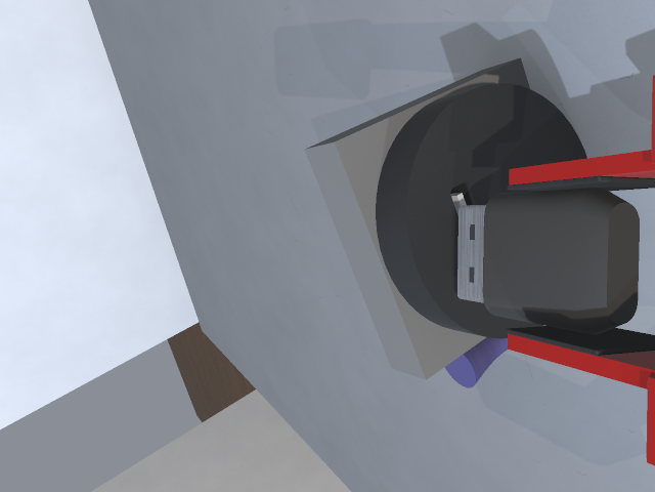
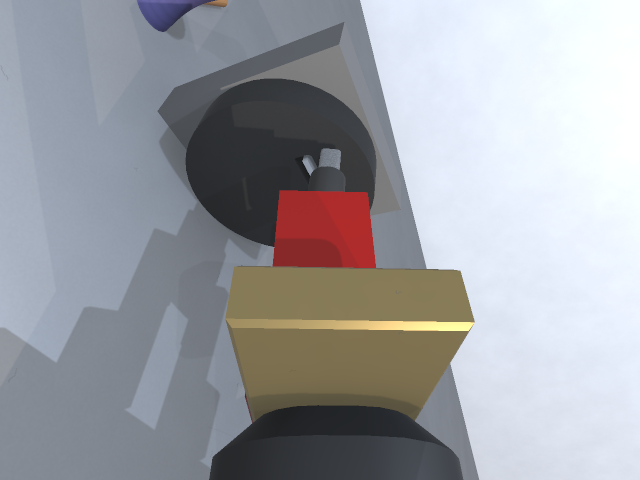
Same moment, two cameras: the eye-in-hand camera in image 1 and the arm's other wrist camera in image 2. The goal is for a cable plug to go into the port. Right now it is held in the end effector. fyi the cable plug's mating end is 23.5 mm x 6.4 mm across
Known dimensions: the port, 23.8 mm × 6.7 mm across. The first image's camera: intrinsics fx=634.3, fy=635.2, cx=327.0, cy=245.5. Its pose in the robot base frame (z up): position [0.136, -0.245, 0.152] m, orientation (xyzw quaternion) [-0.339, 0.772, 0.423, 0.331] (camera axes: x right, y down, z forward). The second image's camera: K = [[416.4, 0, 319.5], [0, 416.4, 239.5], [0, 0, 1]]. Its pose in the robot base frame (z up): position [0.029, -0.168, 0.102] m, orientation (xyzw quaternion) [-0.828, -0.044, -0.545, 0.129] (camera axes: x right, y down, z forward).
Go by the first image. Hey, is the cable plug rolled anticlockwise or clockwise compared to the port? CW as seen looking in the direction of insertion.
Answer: clockwise
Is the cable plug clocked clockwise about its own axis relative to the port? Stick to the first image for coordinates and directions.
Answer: yes
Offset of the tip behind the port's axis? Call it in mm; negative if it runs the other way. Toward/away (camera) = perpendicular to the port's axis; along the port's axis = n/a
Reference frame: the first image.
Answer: -5.0
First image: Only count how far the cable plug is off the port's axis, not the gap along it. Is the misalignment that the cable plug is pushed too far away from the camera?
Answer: No
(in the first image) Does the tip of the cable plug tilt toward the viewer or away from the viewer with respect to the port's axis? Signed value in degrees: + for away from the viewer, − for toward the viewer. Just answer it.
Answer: 2
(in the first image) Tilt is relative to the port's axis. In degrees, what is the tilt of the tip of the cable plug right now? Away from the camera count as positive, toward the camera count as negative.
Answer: +2°
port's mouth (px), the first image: (473, 227)
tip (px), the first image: (467, 252)
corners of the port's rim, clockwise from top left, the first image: (449, 190), (467, 180), (495, 262), (478, 273)
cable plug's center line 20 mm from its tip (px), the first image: (524, 256)
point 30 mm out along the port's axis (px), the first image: (565, 227)
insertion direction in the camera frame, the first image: [-0.48, -0.03, 0.88]
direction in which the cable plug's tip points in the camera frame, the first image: [-0.44, -0.04, 0.90]
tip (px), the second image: (329, 177)
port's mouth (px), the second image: (315, 182)
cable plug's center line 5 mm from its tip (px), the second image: (328, 187)
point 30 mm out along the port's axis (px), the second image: (301, 246)
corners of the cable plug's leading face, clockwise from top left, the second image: (321, 147), (341, 149), (336, 203), (318, 202)
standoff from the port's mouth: 3.9 mm
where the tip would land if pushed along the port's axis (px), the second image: (330, 170)
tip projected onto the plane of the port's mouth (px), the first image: (457, 251)
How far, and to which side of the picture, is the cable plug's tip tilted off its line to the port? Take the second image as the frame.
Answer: 2° to the left
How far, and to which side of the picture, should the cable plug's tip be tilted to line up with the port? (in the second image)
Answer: 2° to the right
